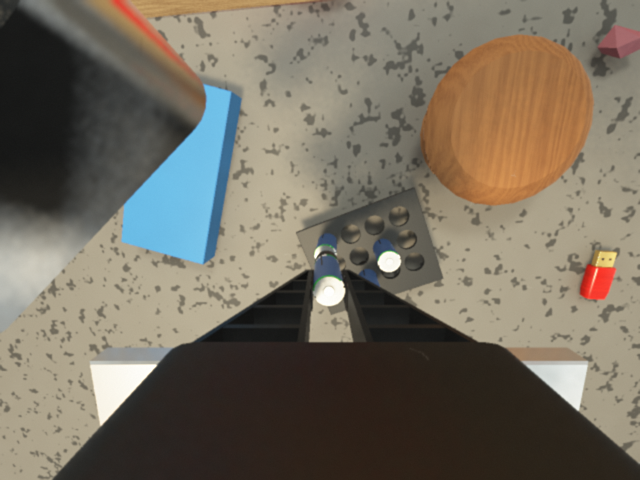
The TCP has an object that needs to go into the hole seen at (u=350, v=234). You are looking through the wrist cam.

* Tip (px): (326, 261)
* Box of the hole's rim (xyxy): [340, 224, 360, 243]
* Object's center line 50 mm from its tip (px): (328, 290)
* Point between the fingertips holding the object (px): (327, 278)
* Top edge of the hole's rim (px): (350, 224)
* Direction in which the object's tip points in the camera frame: [0.00, -0.19, 0.98]
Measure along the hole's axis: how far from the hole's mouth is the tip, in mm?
Hard to tell from nearly end-on: roughly 24 to 46 mm. A look from the side would help.
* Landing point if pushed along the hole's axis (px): (328, 244)
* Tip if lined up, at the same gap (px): (352, 249)
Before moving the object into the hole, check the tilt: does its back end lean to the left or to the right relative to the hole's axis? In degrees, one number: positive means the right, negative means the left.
4
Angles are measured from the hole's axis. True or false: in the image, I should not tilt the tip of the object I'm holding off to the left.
True
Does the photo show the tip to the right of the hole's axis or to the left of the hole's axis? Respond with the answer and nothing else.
Left
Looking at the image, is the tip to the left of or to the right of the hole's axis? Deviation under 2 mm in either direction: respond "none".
Left
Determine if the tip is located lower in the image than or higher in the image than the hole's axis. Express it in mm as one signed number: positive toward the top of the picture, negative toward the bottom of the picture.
-8
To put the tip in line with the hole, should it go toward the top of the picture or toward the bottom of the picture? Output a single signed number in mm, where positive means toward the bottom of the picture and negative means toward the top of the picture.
-8
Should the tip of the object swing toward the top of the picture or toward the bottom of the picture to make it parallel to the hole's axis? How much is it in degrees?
Up, 4 deg
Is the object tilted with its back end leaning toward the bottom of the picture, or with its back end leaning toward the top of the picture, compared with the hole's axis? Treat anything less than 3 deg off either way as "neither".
Up
